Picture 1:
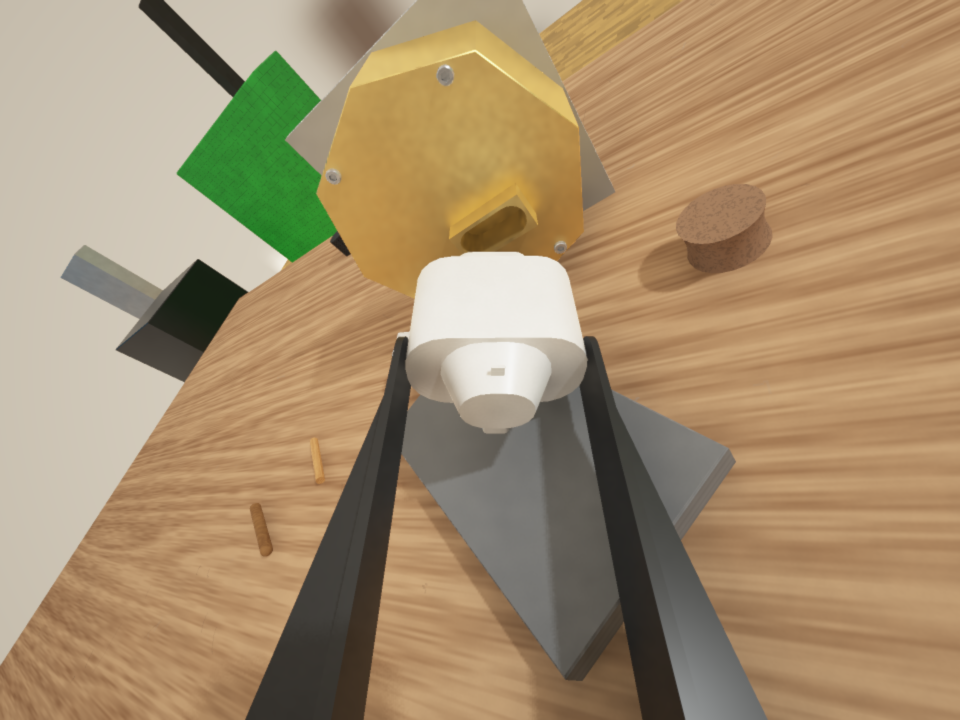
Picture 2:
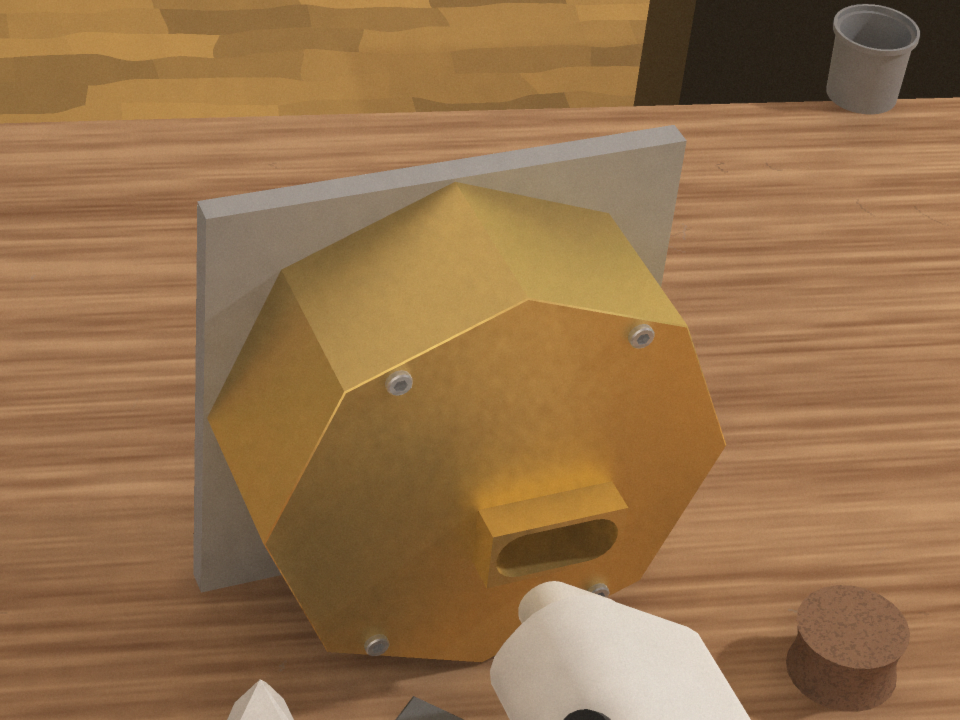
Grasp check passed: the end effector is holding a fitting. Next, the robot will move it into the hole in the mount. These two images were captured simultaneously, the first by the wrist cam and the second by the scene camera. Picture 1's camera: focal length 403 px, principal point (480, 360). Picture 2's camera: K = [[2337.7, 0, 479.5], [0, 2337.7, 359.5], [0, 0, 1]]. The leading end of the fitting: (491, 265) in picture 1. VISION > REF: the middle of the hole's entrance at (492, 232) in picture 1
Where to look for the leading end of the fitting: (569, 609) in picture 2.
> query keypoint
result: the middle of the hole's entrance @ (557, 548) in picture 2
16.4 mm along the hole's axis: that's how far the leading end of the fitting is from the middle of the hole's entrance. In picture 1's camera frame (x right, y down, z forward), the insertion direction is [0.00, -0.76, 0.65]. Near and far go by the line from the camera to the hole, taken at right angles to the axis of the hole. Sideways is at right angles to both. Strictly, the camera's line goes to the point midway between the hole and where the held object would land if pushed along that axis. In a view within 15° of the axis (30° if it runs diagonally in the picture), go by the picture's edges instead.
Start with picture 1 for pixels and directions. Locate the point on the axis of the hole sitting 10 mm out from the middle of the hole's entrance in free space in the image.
(493, 245)
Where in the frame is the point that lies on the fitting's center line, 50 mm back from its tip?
(495, 356)
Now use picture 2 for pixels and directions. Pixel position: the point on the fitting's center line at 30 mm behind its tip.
(621, 702)
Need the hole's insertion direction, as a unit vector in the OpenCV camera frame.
[-0.37, -0.62, 0.69]
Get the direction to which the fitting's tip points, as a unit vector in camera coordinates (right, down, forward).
[-0.37, -0.62, 0.69]
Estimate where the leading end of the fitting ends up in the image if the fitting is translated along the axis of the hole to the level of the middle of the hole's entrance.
(542, 562)
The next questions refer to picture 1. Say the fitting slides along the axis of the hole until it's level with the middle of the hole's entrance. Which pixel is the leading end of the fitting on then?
(491, 242)
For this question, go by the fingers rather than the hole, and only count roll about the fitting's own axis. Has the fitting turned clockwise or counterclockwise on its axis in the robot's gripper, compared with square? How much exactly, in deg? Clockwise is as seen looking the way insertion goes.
0 deg
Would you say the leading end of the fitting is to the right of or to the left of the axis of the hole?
Left
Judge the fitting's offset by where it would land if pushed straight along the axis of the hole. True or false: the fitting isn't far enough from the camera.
False
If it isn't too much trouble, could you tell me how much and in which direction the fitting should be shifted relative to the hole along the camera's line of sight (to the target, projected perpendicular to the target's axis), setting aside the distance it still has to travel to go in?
5.0 mm toward the camera
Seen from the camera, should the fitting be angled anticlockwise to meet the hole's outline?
Yes
